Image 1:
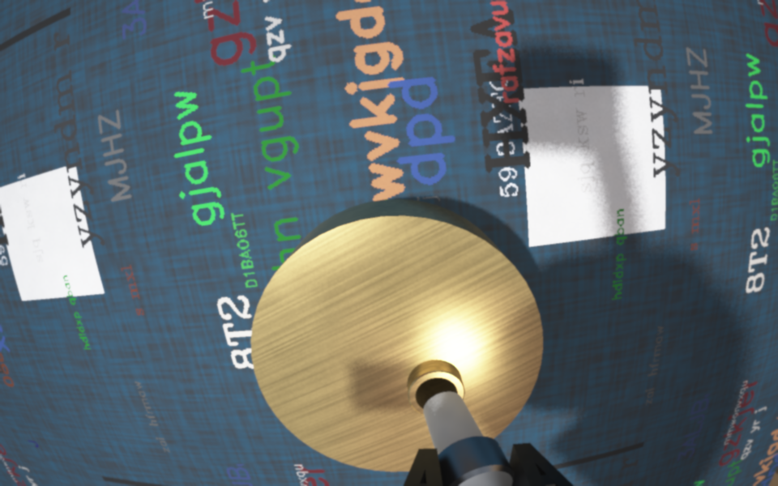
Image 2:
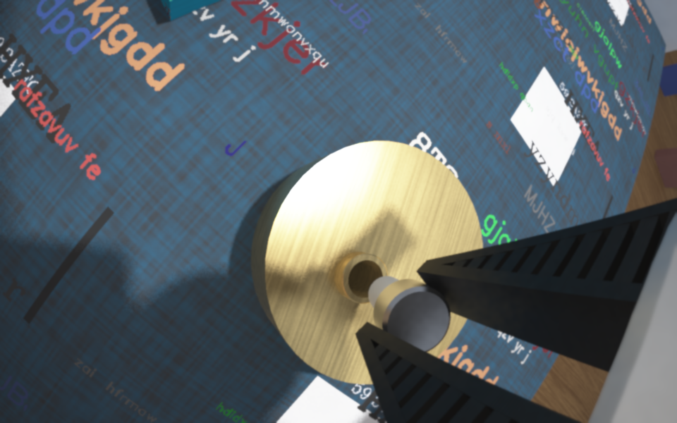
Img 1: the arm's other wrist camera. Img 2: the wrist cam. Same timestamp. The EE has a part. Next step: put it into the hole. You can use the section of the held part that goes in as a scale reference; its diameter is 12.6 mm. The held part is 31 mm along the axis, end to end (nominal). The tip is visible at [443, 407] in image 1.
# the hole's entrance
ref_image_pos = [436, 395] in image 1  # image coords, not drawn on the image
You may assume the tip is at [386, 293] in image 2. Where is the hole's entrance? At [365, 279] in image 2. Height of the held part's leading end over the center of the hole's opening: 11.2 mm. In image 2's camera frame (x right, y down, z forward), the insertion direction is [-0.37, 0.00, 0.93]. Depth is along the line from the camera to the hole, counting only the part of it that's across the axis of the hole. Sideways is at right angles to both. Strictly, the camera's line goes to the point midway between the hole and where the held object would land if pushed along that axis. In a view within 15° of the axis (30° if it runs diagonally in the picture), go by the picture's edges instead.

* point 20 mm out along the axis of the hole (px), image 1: [443, 436]
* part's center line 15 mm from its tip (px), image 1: [460, 445]
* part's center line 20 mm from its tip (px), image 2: [405, 311]
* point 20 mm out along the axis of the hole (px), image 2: [395, 289]
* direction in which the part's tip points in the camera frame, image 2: [-0.14, -0.02, 0.99]
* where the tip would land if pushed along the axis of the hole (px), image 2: [370, 287]
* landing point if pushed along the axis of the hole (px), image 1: [439, 385]
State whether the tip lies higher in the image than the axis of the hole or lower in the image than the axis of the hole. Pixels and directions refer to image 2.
lower
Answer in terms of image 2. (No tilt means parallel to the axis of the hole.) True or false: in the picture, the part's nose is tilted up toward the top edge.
True
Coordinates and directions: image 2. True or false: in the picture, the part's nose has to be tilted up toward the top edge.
False
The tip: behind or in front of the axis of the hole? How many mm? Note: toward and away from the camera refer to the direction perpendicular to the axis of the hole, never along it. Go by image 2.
3 mm behind
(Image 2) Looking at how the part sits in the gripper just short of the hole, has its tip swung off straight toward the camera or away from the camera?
Its tip has swung 12° away from the camera.
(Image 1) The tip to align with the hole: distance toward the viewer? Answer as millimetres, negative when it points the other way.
-3
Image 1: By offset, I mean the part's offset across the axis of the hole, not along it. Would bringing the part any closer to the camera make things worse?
Yes
